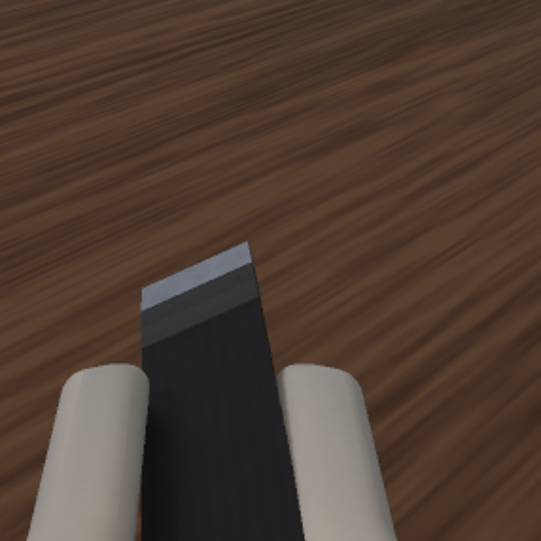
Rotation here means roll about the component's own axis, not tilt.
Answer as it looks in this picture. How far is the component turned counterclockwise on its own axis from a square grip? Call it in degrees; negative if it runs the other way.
25

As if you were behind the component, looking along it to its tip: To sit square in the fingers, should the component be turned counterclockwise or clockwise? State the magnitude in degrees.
Clockwise, 25°

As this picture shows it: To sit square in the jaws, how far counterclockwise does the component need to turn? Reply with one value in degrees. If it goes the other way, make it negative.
-25

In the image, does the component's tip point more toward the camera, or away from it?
Away
